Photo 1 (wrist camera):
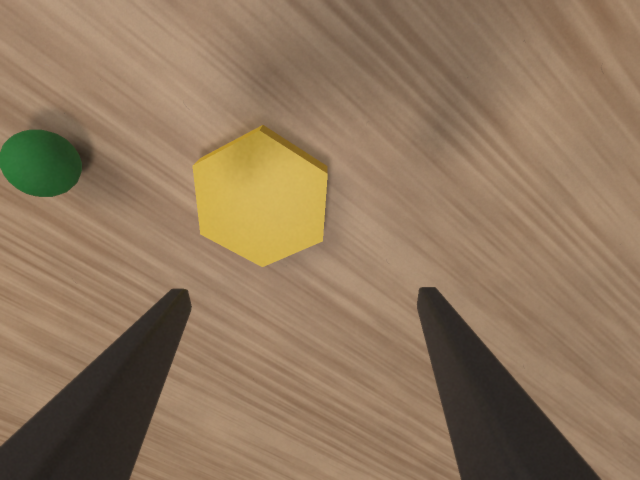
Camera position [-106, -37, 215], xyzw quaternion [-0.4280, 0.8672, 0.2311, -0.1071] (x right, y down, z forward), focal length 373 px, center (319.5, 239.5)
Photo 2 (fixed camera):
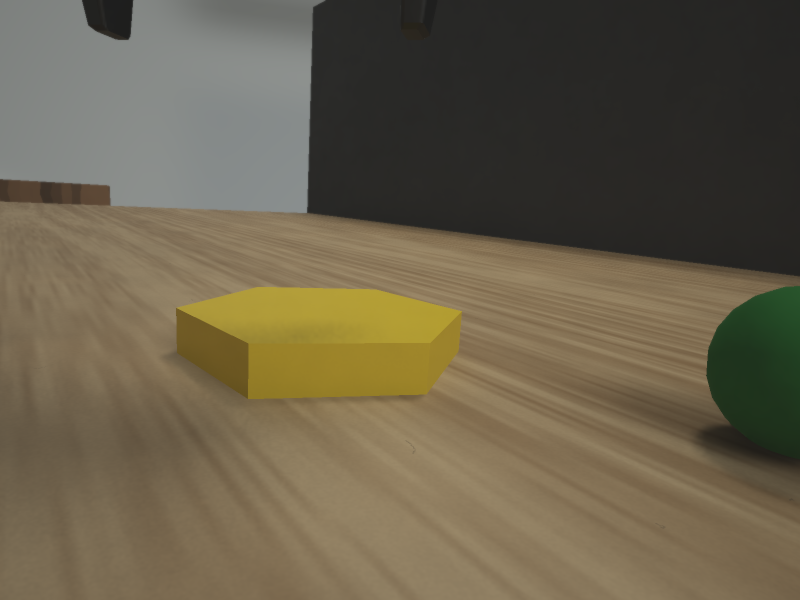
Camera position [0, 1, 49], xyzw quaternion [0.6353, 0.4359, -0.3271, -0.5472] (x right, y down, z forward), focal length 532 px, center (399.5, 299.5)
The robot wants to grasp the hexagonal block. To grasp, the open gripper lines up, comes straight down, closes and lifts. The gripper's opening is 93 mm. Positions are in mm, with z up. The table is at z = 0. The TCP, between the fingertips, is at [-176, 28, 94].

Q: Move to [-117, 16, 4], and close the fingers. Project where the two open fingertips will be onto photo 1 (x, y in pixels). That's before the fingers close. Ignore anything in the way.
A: [175, 117] and [344, 114]

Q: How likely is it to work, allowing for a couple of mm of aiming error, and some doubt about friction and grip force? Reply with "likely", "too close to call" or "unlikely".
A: unlikely
